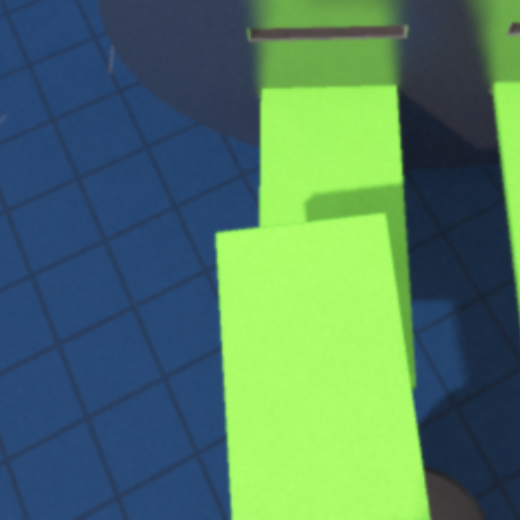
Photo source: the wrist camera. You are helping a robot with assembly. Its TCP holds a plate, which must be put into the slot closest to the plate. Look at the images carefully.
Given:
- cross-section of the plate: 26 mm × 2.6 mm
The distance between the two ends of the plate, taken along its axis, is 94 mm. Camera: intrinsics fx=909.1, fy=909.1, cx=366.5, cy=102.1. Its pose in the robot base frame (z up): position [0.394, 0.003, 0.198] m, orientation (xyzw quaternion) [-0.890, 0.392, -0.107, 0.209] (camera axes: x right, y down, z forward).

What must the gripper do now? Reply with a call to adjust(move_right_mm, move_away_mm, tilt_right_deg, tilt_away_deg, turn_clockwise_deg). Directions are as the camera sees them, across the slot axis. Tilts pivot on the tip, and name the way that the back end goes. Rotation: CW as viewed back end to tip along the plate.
adjust(4.9, 0.4, -5, 0, 1)

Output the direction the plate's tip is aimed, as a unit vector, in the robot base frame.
[0.65, 0.76, 0.00]

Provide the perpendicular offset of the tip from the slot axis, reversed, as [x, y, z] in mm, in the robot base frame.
[3.5, -3.5, -0.5]

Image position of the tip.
[301, 225]

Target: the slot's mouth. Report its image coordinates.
[327, 33]

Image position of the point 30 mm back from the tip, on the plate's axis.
[322, 427]

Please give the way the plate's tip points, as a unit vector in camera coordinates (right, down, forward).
[-0.13, -0.88, 0.45]

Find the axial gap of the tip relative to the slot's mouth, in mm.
34.9 mm

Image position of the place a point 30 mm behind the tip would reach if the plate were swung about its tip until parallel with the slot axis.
[303, 429]

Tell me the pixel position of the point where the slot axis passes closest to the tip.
[333, 225]

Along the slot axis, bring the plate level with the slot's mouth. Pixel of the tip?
[299, 32]

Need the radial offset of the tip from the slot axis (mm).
4.9 mm

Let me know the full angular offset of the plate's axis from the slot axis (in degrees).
5°
